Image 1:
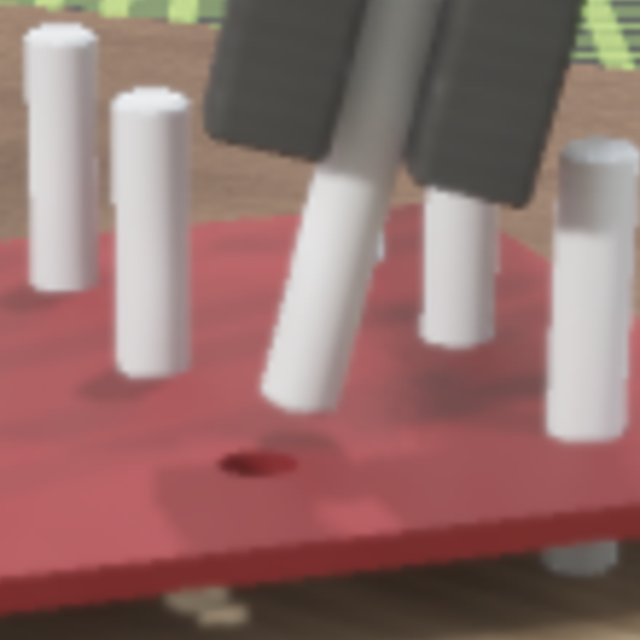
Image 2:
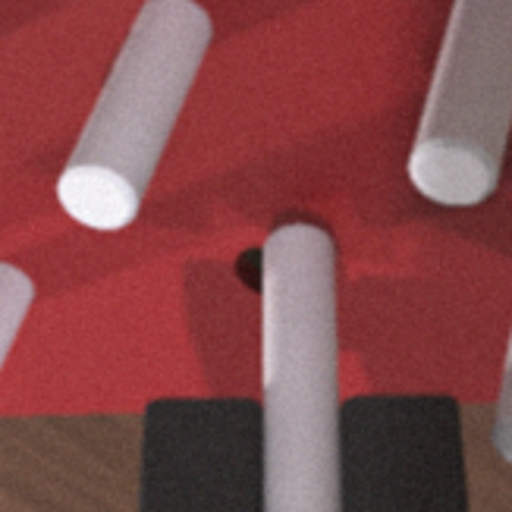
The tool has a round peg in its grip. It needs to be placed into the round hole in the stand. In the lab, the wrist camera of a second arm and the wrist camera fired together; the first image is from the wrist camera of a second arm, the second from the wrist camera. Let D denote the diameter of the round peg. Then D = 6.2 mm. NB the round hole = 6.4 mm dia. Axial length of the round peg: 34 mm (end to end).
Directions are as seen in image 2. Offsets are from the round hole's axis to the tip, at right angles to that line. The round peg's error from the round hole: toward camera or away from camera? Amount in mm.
Toward camera, 7 mm.

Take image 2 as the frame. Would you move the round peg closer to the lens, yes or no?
No

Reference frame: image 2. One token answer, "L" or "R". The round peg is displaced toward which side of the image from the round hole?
R

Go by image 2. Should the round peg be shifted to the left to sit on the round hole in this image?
Yes

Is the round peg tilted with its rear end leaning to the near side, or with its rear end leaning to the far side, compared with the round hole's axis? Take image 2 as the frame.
near side

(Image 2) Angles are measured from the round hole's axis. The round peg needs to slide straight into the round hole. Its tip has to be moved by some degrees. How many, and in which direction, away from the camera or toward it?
3.2 degrees, toward the camera.
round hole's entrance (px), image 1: (257, 463)
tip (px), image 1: (298, 403)
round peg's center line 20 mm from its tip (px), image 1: (361, 154)
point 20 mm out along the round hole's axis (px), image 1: (257, 206)
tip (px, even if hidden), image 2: (298, 246)
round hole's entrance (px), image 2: (267, 271)
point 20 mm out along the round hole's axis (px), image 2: (213, 431)
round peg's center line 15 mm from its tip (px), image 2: (300, 370)
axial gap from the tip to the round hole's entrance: 3 mm
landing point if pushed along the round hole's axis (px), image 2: (305, 225)
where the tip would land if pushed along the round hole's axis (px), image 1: (298, 437)
